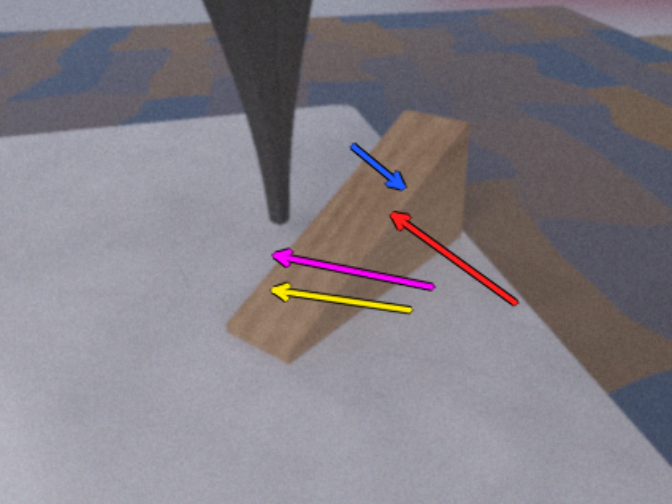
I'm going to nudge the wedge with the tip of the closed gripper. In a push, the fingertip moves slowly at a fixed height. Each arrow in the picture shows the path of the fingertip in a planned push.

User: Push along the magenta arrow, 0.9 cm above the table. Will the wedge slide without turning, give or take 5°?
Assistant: No
